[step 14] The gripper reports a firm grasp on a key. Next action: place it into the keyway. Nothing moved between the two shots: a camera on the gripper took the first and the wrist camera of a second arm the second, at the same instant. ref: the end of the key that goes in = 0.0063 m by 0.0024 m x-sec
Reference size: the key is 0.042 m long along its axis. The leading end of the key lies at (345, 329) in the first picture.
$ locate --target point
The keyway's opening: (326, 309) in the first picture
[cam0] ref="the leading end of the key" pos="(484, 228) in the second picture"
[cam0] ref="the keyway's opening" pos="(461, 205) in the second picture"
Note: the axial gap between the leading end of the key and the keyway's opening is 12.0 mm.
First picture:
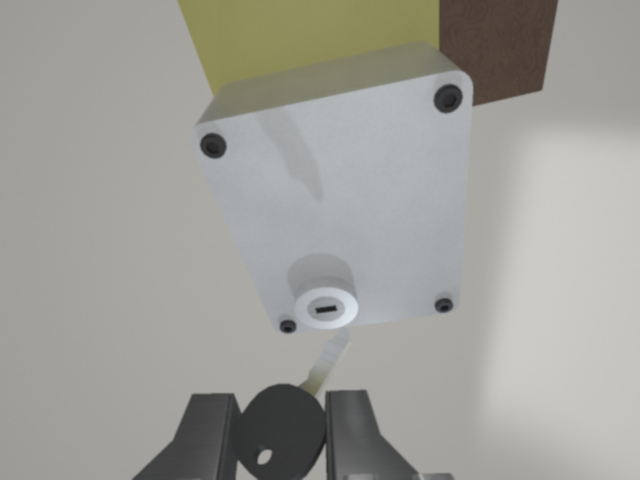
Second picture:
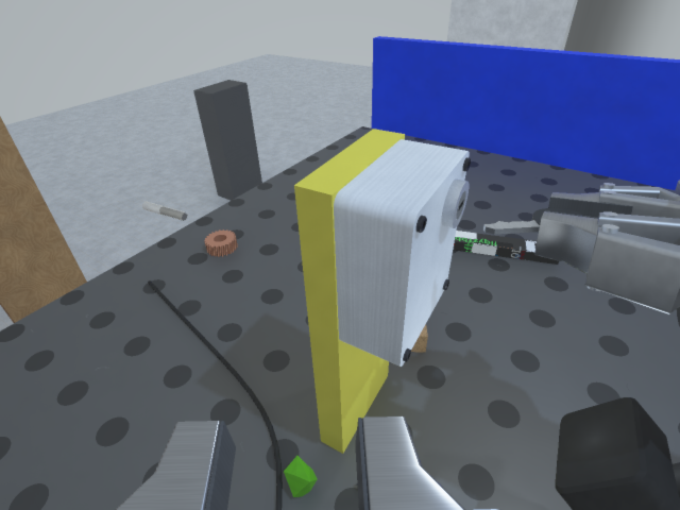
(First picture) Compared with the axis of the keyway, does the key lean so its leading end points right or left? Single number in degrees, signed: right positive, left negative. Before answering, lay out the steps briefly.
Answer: Leading end at (345, 329)
30 mm back along its center line: (284, 425)
If it were straight, that would be at (354, 440)
The difference has a component of 70.7 px left
At about 4.34 px/mm, that's 70.7 / 4.34 = 16.3 mm
Its back end leans asin(16.3 / 30) = 33° that way, so its leading end points right
Answer: 33
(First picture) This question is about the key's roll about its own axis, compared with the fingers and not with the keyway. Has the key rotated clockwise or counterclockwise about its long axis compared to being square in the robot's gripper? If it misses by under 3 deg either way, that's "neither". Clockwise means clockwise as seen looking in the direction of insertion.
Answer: Counterclockwise
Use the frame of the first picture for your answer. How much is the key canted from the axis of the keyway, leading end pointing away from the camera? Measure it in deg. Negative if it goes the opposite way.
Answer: -6
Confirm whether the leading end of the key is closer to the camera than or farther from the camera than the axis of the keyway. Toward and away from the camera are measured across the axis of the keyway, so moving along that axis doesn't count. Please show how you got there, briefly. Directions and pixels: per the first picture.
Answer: The first picture: leading end at (345, 329), keyway at (326, 309)
The second picture: leading end at (484, 228), keyway at (461, 205)
Let g be the gap along the axis, d the offset away from the first picture's camera, and s the offset to the right in the first picture
s ≈ 5.6 mm
In the first picture it looks 5.8 mm out along the axis: 0.76 g + 0.64 d - 0.02 s = 5.8
In the second picture it looks 6.8 mm across the axis (down is positive): -0.93 d + 0.37 s = 6.8
Solving: g = 12.1 mm, d = -5.1 mm
Answer: Closer
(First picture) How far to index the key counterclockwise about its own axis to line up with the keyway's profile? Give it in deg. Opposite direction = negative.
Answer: 3
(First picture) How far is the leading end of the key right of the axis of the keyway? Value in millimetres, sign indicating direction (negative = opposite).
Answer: 5.6
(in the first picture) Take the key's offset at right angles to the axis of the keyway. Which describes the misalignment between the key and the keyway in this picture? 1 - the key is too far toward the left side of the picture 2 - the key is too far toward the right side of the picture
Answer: 2
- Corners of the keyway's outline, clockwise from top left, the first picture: (314, 307), (336, 304), (337, 310), (316, 313)
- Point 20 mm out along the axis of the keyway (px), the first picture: (327, 365)
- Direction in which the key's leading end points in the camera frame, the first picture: [0.53, -0.62, 0.58]
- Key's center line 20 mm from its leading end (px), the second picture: (533, 225)
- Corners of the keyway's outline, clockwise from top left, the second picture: (464, 198), (462, 204), (458, 212), (459, 205)
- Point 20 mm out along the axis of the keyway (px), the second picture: (510, 216)
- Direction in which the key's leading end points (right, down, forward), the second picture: [-1.00, 0.06, -0.02]
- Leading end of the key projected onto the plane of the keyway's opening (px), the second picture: (455, 220)
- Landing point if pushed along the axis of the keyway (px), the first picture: (343, 297)
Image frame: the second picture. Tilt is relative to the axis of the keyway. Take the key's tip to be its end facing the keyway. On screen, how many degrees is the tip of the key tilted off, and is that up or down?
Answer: 17°, down
